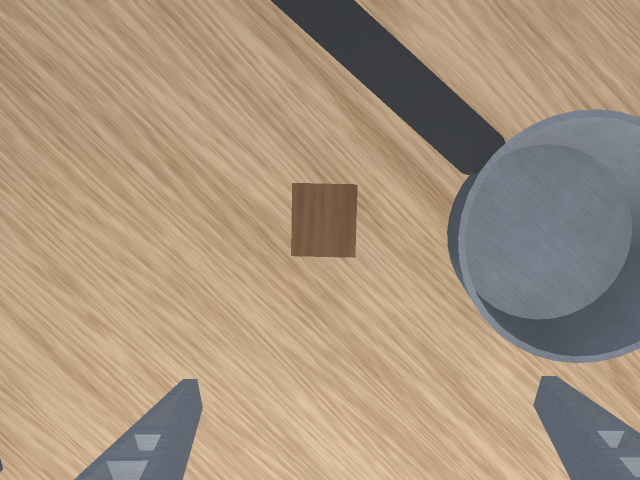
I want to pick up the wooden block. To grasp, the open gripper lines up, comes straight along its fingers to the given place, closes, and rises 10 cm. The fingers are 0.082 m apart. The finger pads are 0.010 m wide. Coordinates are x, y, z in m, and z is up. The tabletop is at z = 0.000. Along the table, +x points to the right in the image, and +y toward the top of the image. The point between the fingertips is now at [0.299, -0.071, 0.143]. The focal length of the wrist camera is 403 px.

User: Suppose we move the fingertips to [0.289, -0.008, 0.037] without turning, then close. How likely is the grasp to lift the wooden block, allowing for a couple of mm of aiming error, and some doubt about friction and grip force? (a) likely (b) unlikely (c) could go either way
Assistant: c

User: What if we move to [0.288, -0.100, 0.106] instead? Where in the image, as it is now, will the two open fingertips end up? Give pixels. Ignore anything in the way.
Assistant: [203, 425] and [443, 423]

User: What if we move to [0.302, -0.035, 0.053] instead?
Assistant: [264, 226] and [443, 224]

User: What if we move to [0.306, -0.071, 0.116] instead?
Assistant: [250, 352] and [515, 350]

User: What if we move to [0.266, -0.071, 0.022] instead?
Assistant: [207, 287] and [358, 285]

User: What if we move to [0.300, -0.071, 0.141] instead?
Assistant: [204, 389] and [534, 386]

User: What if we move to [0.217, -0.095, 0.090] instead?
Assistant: [31, 388] and [244, 386]
